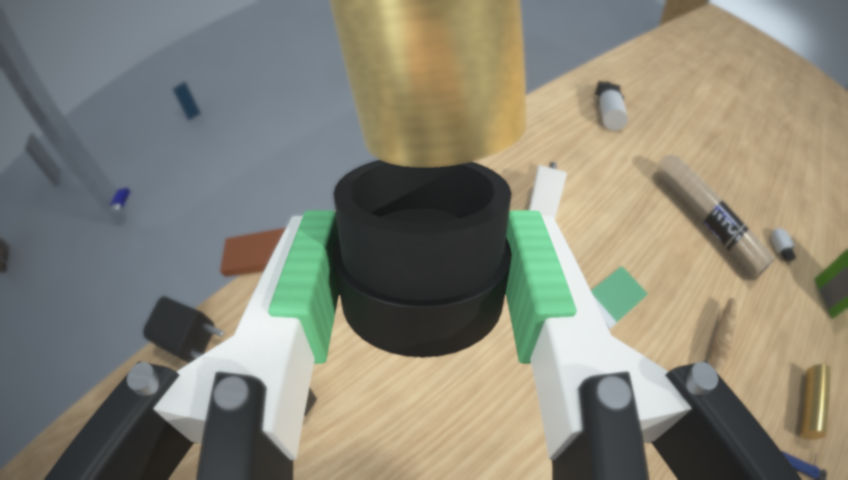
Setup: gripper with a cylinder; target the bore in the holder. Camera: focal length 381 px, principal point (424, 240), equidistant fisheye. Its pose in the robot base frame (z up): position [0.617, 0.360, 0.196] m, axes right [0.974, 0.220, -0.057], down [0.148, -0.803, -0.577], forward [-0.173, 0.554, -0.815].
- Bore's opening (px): (422, 185)
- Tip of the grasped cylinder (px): (444, 125)
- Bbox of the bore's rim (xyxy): [350, 159, 494, 222]
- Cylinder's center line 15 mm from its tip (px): (427, 13)
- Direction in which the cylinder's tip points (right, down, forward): [0.15, 0.75, 0.65]
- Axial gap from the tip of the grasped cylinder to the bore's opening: 12.9 mm
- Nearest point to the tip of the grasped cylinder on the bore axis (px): (422, 109)
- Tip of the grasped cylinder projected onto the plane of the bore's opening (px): (442, 210)
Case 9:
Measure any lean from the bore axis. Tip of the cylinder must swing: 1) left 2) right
1
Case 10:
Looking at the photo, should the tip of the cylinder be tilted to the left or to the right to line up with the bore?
To the left.
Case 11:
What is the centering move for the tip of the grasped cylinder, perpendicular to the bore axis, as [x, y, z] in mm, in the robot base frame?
[-4.8, 7.1, -2.9]
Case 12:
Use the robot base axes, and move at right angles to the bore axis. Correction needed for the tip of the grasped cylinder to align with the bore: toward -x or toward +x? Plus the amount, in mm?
-x, 4.8 mm
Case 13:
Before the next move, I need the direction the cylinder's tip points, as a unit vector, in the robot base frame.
[0.15, -0.21, -0.97]
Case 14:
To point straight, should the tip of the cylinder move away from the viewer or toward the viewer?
toward
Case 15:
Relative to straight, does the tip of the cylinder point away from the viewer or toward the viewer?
away
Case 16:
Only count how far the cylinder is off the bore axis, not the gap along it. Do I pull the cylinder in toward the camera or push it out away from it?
Push it out away from the camera, 8.5 mm.
